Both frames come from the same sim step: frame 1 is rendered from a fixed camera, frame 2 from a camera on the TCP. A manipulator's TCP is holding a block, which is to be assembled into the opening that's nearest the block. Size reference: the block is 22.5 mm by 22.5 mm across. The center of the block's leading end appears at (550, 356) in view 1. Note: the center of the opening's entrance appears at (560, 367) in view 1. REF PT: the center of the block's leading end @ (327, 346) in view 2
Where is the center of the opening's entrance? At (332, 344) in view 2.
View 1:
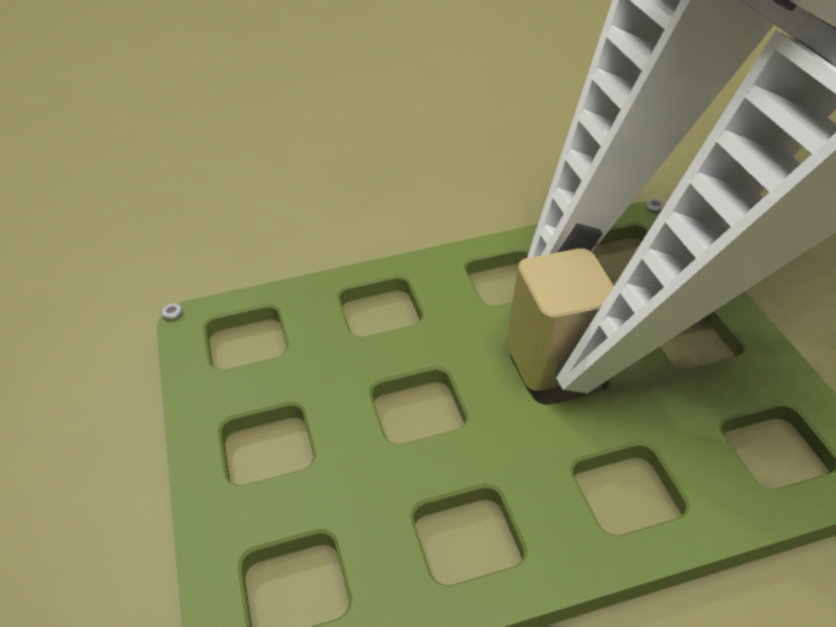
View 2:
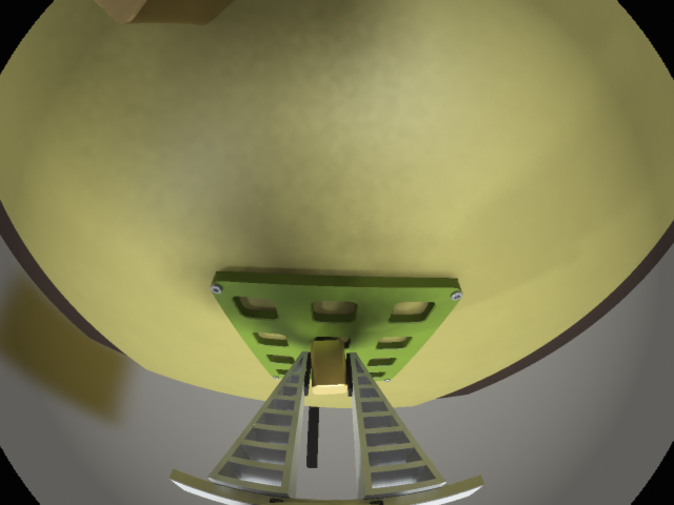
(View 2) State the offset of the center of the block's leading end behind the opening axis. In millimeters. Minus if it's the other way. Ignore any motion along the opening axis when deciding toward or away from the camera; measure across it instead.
1.7

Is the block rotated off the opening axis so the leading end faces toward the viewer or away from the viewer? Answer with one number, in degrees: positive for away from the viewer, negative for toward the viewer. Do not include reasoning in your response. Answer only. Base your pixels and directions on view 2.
3

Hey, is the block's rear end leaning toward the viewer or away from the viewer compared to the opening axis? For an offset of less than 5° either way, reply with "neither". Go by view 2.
neither

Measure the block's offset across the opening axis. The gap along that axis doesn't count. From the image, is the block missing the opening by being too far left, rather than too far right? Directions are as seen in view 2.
Yes

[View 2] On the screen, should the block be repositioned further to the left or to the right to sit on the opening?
It should be repositioned further to the right.

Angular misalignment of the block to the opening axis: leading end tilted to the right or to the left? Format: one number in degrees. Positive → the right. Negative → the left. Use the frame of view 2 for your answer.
-5

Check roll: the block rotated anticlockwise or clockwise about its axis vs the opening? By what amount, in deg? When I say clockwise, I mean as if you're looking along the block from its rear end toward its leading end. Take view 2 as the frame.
0°
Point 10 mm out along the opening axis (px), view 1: (562, 343)
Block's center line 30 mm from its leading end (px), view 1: (567, 286)
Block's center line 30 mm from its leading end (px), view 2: (329, 387)
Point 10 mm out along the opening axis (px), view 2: (332, 357)
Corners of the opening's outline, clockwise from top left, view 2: (315, 336), (350, 337), (347, 350), (316, 349)
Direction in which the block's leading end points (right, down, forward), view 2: [-0.07, -0.70, 0.71]
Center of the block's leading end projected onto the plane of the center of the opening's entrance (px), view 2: (327, 344)
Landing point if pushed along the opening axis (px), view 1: (550, 360)

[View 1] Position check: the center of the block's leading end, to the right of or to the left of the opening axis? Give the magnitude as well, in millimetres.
Left, 3.1 mm
